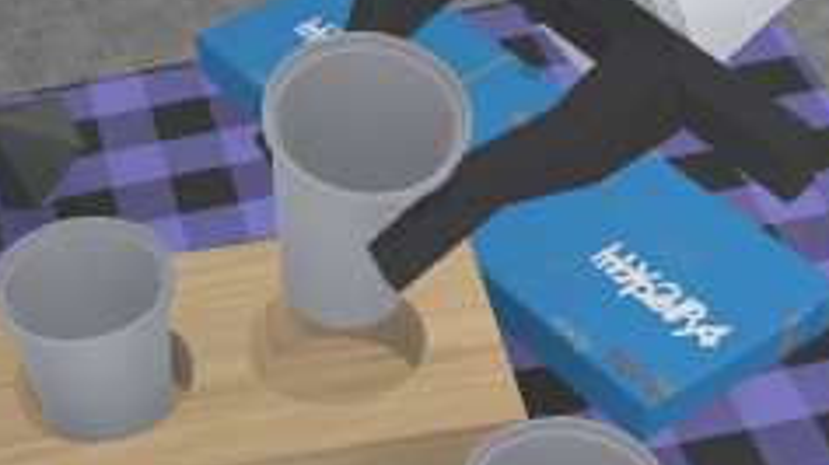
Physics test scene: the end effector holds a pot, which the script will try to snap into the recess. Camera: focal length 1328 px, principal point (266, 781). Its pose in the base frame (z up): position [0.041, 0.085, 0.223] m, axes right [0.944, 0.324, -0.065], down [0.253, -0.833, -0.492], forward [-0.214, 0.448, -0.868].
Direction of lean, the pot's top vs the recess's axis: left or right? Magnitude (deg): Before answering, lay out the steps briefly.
Tip at (342, 276)
30 mm back along its center line: (359, 165)
If it were straight, that would be at (340, 142)
The difference has a component of 18.5 px right
At about 5.47 px/mm, that's 18.5 / 5.47 = 3.4 mm
Its top leans asin(3.4 / 30) = 7° that way, so its tip points left
So: Right, 7 degrees
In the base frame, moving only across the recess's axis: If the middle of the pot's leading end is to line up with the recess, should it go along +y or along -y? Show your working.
Move right ≈ -1.8 mm, along [0.95, 0.31, 0.00]
Move farther from the camera ≈ -1.4 mm, along [-0.31, 0.95, 0.00]
y: -1.8 × 0.31 + -1.4 × 0.95 = -1.9 mm
So: -y
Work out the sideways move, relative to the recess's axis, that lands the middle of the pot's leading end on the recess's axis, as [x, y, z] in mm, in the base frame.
[-1.3, -1.9, 0.0]
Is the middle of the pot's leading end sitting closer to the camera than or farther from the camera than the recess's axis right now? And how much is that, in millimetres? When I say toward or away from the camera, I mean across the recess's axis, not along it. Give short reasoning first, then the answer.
Tip at (342, 276), recess at (335, 340)
Gap along the axis ≈ 15.3 mm
Pushed straight in, it lands at (343, 335)
Its miss has a component of 4.7 px farther from the camera
Scale that way ≈ 3.3 px/mm
Offset = 4.7 / 3.3 = 1.4 mm
So: Farther, 1.4 mm
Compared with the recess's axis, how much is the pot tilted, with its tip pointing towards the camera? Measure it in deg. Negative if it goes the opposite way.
-11
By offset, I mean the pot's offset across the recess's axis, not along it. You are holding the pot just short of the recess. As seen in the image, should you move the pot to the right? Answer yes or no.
No
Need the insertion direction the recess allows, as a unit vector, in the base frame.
[0.00, 0.00, -1.00]
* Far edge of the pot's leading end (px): (343, 225)
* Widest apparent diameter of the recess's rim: 181 px
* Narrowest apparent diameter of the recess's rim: 127 px
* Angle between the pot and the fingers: 67 degrees
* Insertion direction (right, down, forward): [0.06, 0.49, 0.87]
